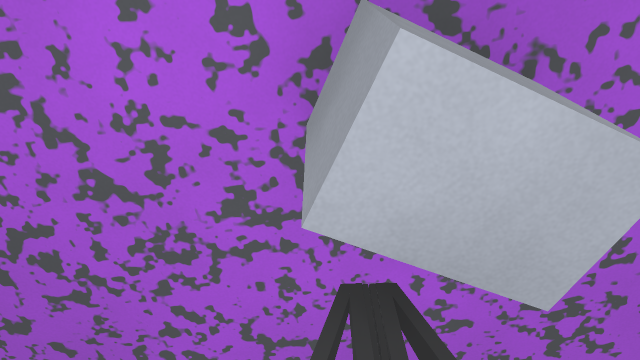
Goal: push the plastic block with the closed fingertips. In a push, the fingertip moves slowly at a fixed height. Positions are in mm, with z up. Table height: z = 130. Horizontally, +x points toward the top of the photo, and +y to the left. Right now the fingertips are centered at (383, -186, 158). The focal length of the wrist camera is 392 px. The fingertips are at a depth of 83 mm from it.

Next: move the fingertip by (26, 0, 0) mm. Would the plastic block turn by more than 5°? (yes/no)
yes
